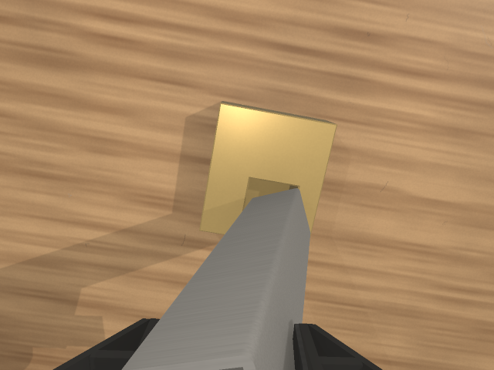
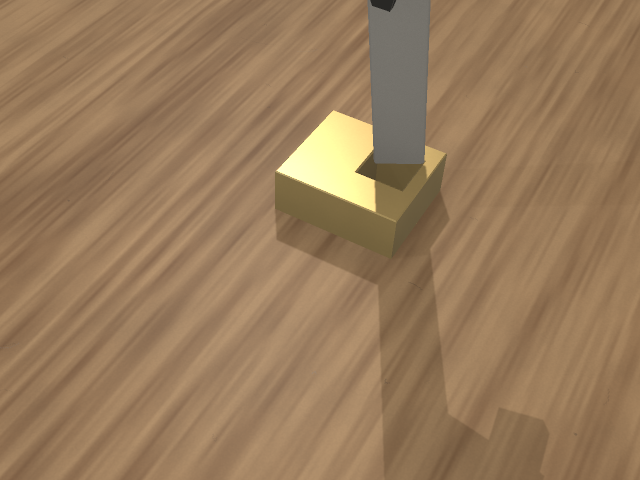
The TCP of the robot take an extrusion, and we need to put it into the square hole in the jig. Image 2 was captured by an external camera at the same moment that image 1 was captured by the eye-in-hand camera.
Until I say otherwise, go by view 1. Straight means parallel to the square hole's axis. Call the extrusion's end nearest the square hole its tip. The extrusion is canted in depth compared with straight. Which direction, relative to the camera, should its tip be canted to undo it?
Toward the camera

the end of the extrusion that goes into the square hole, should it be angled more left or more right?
left

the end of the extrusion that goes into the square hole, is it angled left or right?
right

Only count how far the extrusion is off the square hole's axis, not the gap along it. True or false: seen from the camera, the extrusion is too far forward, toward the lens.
False

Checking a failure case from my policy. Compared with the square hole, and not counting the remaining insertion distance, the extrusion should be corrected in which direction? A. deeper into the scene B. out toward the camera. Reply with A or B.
B

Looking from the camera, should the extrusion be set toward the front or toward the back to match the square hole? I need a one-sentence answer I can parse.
It should be set toward the front.

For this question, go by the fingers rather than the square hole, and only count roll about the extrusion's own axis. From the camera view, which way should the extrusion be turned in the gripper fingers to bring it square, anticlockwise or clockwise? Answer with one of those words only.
clockwise

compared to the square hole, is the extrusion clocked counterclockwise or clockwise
counterclockwise

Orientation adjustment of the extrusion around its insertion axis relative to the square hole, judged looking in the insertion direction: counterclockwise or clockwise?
clockwise

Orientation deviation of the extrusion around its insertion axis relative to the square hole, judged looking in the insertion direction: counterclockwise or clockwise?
counterclockwise

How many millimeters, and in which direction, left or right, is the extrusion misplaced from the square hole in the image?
3.1 mm, right

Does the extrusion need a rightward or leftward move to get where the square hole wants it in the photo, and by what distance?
Leftward, 3.1 mm
